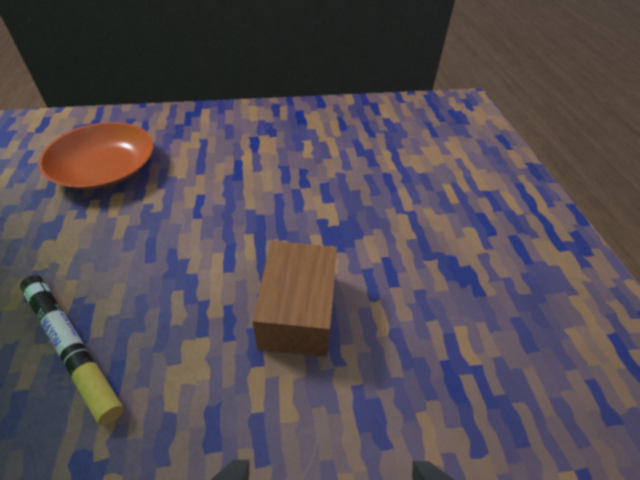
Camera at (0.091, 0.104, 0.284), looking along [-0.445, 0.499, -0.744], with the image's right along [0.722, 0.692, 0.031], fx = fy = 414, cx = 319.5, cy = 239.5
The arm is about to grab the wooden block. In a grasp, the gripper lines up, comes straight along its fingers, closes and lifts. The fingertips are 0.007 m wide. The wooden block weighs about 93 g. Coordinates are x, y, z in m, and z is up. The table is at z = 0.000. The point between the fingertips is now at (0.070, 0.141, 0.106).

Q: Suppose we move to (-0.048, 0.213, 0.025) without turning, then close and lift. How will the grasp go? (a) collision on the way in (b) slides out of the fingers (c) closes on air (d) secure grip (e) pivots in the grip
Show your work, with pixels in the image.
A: Open fingertips: (233, 296) and (318, 297)
Their height above the table: 0.025 m
Way in: a finger hits the wooden block at (324, 308).
Answer: a
